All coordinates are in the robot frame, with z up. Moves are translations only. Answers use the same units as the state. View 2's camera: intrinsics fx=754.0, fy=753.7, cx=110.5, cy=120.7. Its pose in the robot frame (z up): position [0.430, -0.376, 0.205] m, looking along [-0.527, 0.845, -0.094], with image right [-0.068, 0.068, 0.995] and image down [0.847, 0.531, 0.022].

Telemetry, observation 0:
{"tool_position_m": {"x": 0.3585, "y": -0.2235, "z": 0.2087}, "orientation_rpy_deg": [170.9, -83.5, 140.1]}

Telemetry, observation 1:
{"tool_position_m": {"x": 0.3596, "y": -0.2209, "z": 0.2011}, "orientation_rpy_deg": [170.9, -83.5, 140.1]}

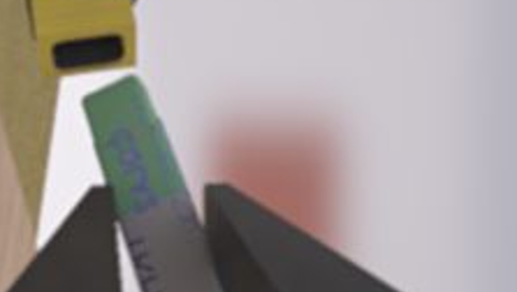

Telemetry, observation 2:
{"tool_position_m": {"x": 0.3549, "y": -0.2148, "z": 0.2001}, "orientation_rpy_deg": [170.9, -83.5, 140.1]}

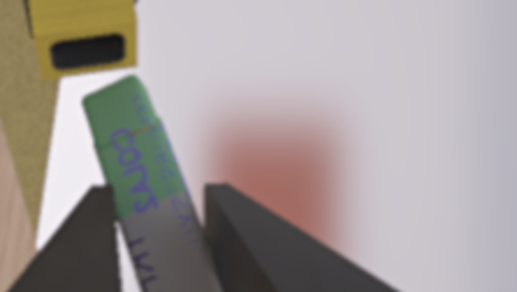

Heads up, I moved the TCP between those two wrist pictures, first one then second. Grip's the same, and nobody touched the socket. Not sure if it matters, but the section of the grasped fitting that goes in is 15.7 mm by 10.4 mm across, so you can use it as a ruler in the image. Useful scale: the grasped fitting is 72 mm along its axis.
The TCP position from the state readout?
{"x": 0.3549, "y": -0.2148, "z": 0.2001}
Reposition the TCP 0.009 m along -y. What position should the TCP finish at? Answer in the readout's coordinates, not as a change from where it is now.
{"x": 0.3549, "y": -0.2238, "z": 0.2001}
